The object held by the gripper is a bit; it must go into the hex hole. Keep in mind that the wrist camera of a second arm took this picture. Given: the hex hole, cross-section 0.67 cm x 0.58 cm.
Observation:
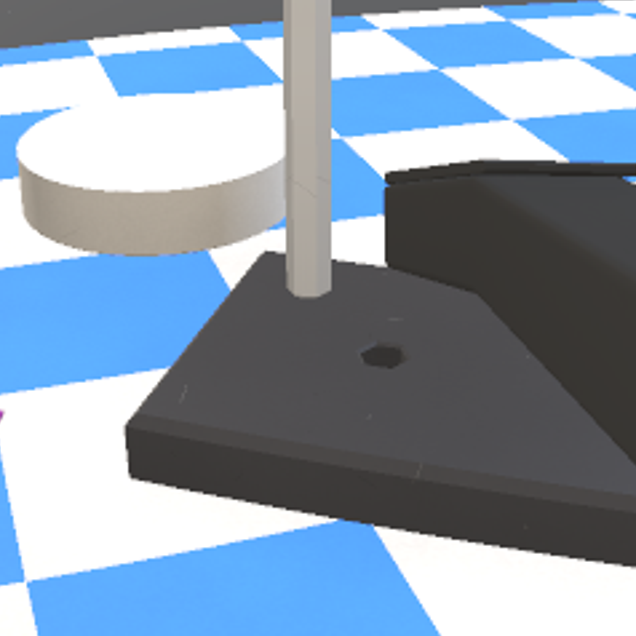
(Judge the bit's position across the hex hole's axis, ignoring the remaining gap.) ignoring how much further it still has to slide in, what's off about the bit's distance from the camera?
it's too far
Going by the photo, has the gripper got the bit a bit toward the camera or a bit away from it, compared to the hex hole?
A bit away from the camera, 2.3 mm.
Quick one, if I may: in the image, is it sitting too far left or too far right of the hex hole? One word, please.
left
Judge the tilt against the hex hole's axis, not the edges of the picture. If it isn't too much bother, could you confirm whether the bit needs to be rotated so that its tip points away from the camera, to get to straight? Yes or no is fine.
Yes
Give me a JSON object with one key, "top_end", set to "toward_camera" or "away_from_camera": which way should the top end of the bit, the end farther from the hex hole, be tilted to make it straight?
{"top_end": "toward_camera"}
